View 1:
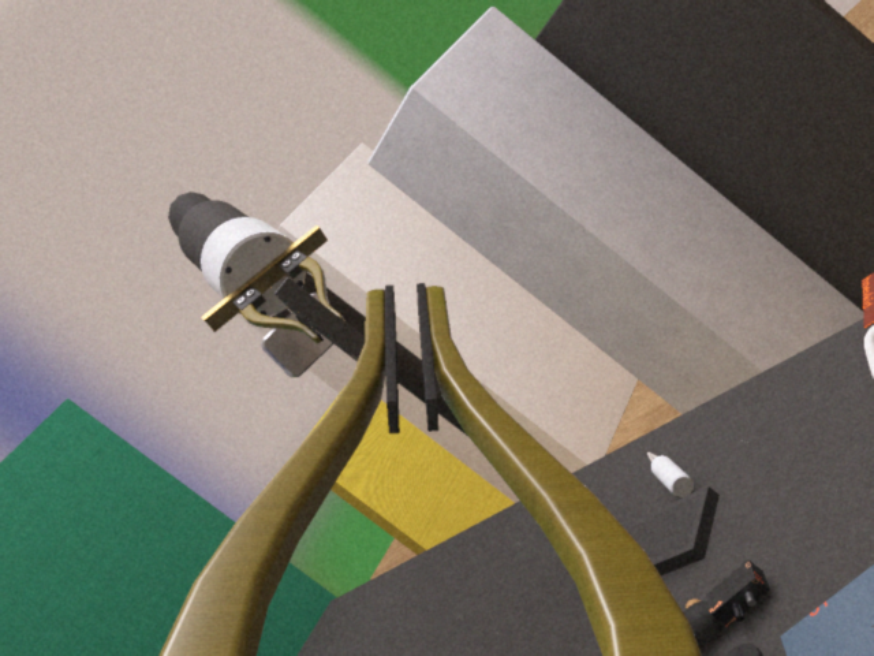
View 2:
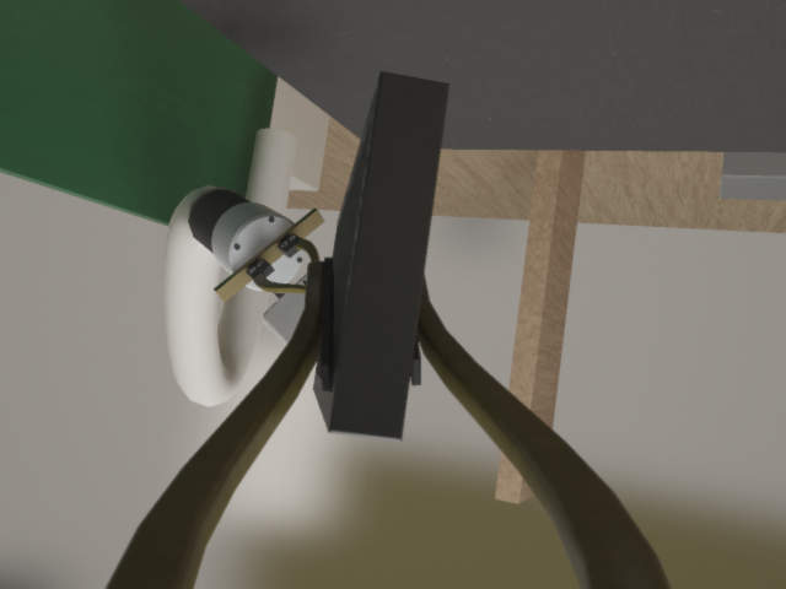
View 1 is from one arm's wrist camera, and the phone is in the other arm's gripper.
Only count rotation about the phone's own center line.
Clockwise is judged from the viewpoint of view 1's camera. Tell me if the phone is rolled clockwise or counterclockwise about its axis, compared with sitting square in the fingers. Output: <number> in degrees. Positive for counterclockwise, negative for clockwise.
11.4
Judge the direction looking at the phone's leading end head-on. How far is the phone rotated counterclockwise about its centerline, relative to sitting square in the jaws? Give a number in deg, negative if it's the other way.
11.4
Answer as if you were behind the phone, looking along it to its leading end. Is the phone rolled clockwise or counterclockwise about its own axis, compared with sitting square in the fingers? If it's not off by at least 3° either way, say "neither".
Clockwise
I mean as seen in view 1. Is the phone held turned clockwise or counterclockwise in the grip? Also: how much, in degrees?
11.4° counterclockwise
